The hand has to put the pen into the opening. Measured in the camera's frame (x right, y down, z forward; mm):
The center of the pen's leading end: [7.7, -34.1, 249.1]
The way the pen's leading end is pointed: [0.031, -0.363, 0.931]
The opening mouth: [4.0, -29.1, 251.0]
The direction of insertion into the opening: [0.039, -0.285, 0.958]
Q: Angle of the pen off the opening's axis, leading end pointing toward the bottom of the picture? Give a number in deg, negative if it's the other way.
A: -5
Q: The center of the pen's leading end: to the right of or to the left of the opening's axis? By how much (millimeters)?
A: Right, 3.7 mm
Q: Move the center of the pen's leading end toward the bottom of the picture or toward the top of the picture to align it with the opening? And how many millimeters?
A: Down, 5.3 mm
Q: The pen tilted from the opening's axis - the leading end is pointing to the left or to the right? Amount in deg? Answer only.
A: 0°
